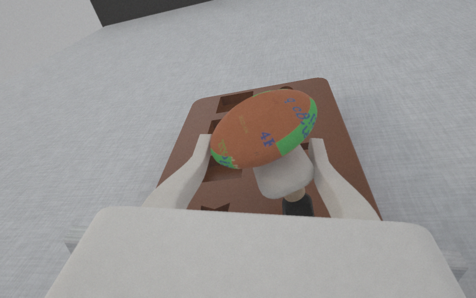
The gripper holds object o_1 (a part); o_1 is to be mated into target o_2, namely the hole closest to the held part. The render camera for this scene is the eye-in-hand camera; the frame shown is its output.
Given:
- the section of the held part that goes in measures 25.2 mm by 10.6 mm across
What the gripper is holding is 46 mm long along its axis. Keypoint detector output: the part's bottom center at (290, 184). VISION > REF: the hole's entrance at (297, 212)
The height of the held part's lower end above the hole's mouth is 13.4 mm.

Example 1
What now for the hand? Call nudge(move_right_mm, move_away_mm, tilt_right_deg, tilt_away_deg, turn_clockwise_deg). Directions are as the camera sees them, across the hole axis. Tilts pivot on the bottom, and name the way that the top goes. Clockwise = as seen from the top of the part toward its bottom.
nudge(1.2, -6.4, 13, -2, 14)
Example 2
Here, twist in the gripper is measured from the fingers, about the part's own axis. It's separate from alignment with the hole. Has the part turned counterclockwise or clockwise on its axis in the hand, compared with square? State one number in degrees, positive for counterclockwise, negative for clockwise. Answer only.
13
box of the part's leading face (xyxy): [277, 169, 305, 201]
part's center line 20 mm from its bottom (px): (275, 154)
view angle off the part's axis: 50 deg
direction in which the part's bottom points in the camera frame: [0.44, 0.75, 0.49]
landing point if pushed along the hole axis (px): (293, 203)
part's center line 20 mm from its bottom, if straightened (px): (285, 152)
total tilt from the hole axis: 13 deg
